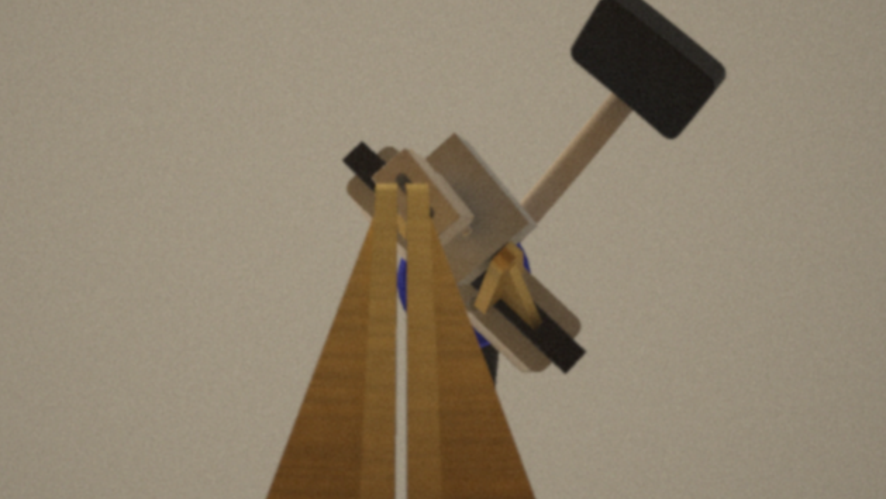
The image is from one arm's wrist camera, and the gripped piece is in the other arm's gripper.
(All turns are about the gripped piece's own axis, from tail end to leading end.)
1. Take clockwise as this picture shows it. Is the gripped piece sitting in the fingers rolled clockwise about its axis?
yes

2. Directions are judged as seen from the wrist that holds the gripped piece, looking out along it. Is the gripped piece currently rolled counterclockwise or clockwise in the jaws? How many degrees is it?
counterclockwise, 8°
